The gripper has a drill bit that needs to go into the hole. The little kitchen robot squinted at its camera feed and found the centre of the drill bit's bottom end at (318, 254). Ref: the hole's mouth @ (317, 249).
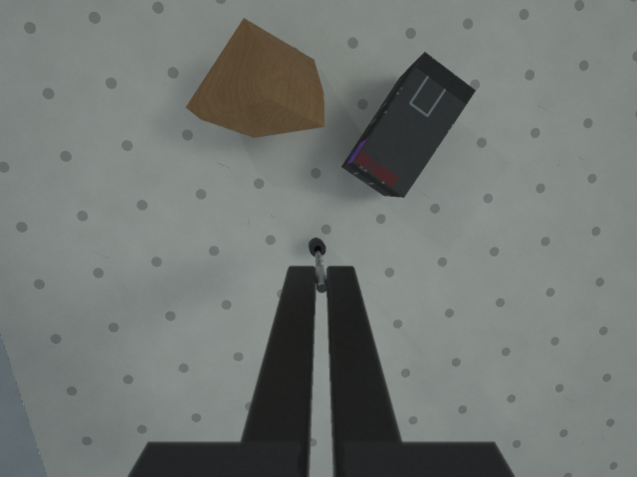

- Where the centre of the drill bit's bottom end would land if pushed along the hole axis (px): (315, 245)
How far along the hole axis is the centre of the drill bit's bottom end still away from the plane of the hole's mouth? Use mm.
Hard to tell from nearly end-on: about 24 to 46 mm. A side view would help.
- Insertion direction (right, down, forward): [-0.08, -0.14, 0.99]
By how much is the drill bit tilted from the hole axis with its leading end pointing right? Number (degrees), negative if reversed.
2.9
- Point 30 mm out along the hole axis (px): (322, 259)
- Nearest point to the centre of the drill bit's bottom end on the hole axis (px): (322, 258)
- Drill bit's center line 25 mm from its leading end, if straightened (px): (323, 265)
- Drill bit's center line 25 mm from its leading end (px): (320, 268)
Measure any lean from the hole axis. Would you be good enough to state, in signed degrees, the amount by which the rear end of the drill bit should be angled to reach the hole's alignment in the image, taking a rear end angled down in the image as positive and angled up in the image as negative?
-2.8°
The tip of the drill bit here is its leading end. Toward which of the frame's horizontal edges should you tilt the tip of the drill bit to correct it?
Toward the bottom edge
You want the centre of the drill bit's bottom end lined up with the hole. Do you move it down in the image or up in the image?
Down
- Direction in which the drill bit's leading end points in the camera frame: [-0.03, -0.19, 0.98]
